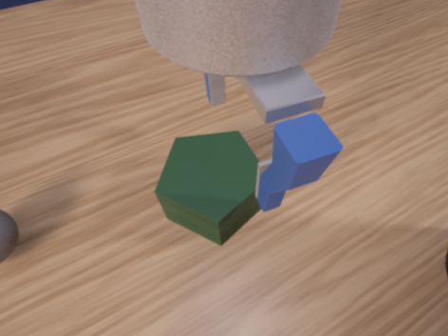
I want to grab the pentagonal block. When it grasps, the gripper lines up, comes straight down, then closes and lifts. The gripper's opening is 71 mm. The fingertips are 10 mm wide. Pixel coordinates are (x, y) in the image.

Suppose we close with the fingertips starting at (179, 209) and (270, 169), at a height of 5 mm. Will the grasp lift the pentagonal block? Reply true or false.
false
